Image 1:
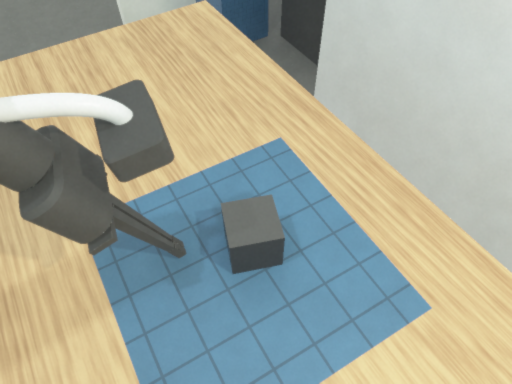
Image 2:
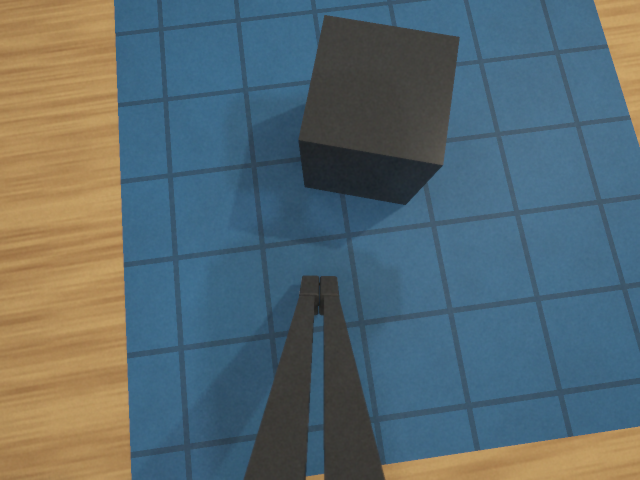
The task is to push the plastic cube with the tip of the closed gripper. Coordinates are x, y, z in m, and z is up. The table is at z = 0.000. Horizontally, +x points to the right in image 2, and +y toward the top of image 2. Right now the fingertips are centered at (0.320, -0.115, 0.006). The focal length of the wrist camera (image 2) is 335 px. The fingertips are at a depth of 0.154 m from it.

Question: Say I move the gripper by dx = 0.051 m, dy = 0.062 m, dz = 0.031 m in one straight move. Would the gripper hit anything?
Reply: Yes

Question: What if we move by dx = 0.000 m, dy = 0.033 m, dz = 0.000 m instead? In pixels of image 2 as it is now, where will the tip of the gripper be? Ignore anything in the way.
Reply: (319, 216)

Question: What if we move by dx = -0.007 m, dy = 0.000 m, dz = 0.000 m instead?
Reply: (303, 285)
